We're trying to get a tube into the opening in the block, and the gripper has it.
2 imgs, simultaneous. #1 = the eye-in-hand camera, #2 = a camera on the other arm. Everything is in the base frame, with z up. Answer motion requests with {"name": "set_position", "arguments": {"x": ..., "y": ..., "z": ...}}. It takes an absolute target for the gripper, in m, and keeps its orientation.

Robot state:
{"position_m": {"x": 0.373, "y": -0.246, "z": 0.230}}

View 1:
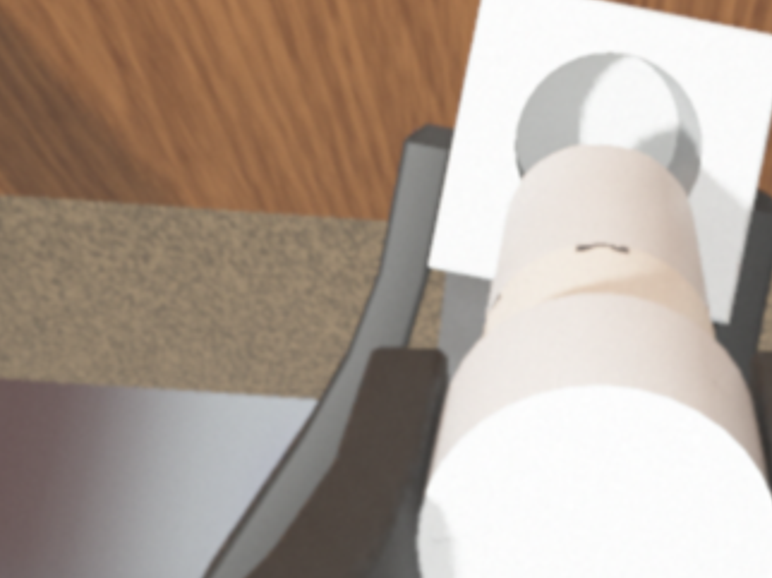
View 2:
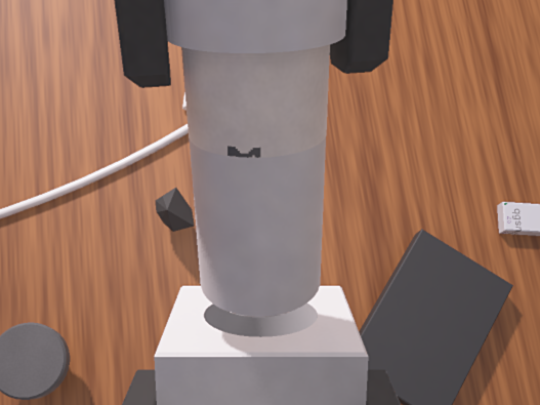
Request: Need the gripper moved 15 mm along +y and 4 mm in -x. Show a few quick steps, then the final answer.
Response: Now at {"x": 0.373, "y": -0.246, "z": 0.230}
Move by {"x": -0.004, "y": 0.015, "z": 0.000}
x: 0.373 - 0.004 = 0.369
y: -0.246 + 0.015 = -0.231
z: 0.230 + 0.000 = 0.230
Answer: {"name": "set_position", "arguments": {"x": 0.369, "y": -0.231, "z": 0.230}}
